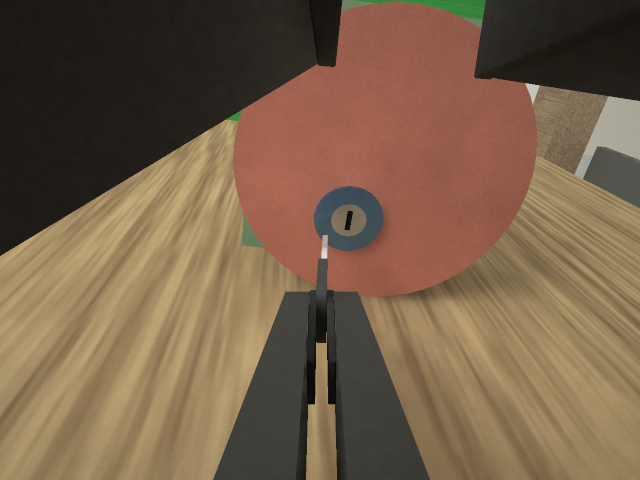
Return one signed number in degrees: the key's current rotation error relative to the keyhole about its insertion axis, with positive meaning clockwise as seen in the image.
-8

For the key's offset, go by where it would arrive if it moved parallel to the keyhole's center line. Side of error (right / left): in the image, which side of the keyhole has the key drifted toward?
Left

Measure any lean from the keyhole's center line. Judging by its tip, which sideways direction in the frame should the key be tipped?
Left

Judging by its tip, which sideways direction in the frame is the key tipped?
Right

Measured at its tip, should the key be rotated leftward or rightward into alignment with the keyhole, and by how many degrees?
Leftward, 2°

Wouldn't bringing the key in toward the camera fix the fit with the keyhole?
Yes

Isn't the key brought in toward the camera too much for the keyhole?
No

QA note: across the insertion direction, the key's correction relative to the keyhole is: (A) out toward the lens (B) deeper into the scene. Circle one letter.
A
